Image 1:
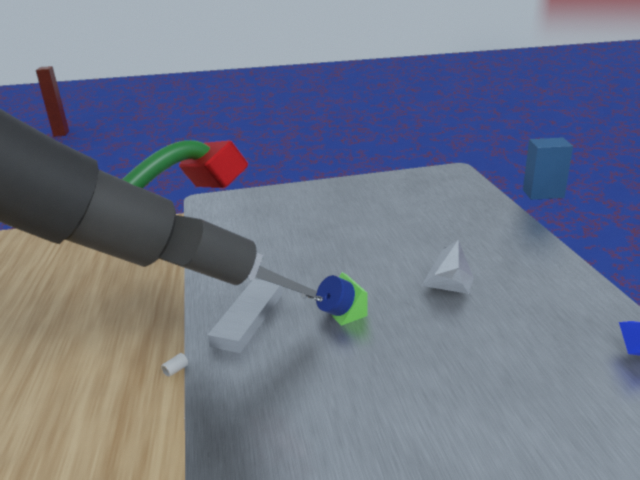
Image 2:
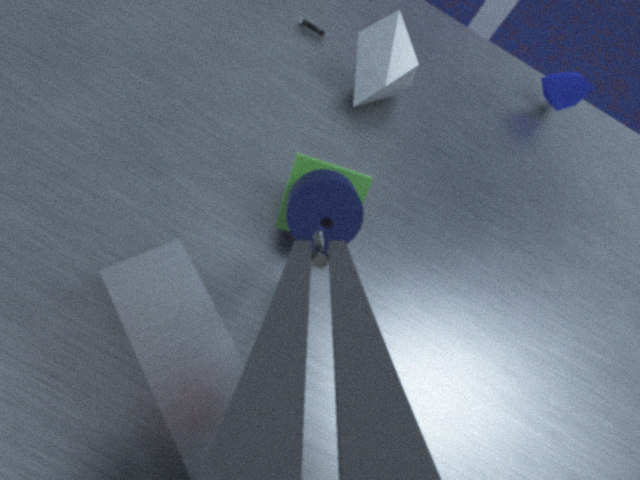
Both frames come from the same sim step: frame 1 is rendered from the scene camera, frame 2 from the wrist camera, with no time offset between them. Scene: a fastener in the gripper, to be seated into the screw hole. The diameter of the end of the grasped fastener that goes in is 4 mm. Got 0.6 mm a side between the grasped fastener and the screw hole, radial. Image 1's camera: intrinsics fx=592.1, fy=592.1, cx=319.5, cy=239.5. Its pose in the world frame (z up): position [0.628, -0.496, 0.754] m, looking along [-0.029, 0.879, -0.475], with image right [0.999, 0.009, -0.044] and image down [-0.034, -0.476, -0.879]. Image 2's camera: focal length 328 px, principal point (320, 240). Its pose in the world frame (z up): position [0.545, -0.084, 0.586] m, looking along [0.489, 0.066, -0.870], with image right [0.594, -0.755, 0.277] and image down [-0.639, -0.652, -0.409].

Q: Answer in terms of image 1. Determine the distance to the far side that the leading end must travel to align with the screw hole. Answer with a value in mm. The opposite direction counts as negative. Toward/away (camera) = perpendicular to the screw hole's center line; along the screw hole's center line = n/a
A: -3.3
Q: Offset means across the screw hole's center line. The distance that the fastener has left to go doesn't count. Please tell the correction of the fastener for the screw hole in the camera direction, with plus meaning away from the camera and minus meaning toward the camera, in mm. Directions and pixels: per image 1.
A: -3.3 mm
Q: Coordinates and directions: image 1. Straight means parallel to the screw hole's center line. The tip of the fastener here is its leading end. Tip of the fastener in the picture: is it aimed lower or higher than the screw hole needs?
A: higher
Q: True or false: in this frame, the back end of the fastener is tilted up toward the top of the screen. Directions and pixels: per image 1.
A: False
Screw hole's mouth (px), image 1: (327, 296)
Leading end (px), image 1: (321, 299)
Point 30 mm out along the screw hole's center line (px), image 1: (301, 286)
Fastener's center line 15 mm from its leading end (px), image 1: (308, 295)
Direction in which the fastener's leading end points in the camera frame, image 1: [0.74, 0.27, 0.61]
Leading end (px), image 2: (318, 235)
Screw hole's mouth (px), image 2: (326, 224)
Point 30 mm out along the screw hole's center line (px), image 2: (332, 259)
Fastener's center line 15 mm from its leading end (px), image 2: (319, 254)
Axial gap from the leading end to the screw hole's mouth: 3.0 mm
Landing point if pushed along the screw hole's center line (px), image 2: (318, 232)
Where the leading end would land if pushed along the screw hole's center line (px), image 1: (323, 300)
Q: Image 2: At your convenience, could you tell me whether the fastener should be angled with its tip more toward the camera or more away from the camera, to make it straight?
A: Away
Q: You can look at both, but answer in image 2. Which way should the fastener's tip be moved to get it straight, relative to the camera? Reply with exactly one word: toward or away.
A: away
